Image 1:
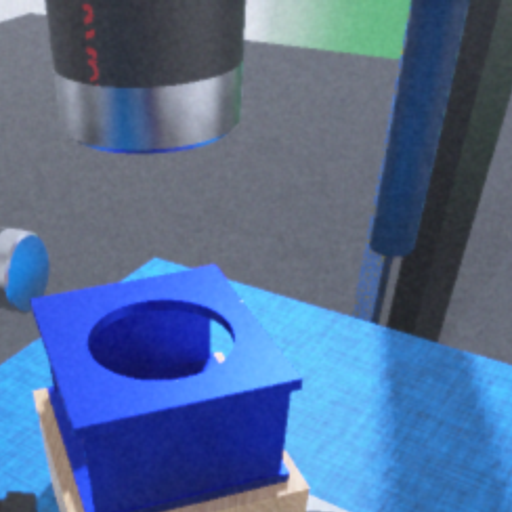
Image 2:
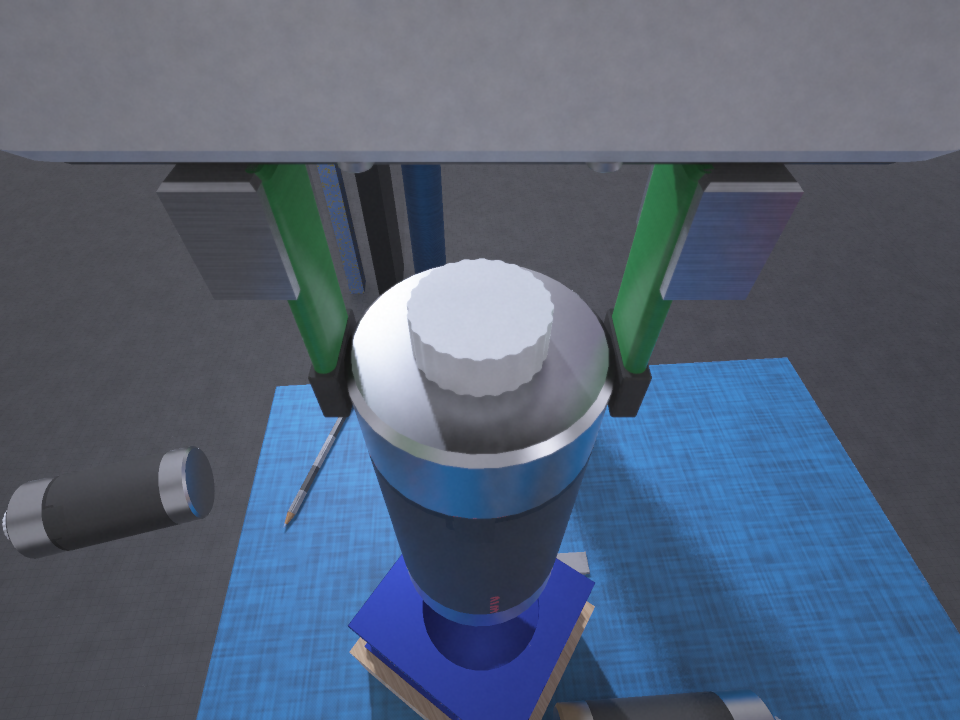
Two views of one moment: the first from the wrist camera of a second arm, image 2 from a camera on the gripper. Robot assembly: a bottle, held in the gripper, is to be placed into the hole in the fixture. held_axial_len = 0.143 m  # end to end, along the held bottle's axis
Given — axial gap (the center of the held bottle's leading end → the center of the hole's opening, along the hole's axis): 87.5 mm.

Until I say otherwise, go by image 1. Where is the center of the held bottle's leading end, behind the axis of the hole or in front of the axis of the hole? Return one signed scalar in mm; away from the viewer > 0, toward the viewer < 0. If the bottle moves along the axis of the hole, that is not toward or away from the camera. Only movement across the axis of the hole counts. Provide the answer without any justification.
0.3

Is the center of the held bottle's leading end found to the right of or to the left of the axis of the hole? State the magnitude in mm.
0.5 mm left
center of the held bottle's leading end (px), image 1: (150, 123)
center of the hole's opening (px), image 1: (160, 337)
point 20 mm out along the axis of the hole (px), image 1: (159, 296)
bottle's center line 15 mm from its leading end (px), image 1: (148, 75)
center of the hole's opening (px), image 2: (480, 602)
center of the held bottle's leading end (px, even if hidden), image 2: (479, 546)
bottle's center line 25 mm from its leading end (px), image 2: (479, 523)
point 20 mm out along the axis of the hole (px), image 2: (480, 592)
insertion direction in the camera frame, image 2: [0.00, 0.65, 0.76]
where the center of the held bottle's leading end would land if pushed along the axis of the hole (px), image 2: (479, 602)
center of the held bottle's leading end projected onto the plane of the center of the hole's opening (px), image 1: (159, 336)
